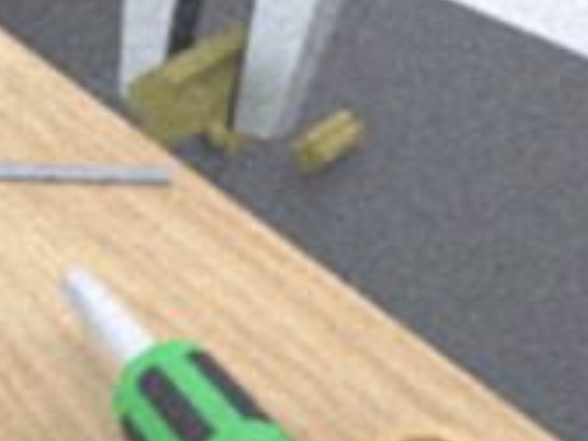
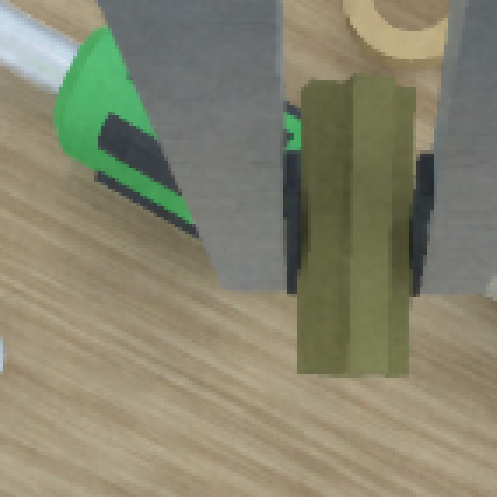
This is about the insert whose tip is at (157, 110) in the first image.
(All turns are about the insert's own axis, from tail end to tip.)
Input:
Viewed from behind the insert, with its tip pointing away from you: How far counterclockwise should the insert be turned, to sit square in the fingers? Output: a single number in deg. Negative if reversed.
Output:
-15
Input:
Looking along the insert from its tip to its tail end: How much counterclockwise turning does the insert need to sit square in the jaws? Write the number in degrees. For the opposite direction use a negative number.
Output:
15
